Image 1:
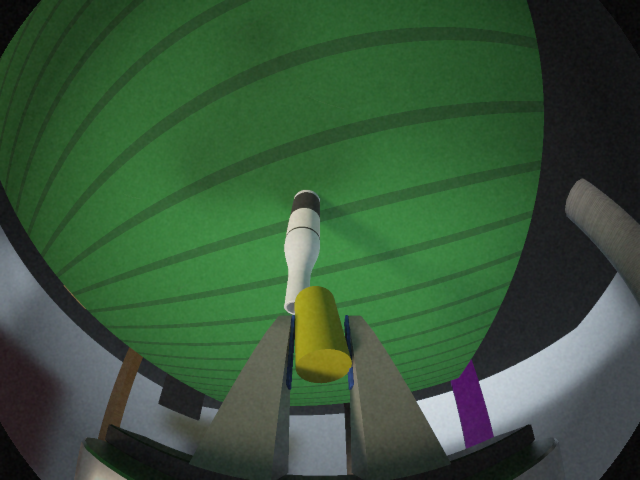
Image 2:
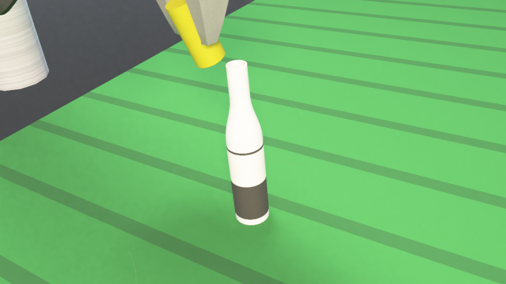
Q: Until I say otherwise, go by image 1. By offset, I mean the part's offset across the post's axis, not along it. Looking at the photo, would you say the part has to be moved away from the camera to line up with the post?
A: Yes
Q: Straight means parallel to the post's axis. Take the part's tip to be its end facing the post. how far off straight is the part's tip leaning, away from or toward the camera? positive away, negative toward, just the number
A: +18°
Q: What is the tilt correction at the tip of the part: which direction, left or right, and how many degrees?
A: Right, 4°
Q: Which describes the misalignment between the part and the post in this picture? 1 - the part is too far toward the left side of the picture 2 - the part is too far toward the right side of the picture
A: 2
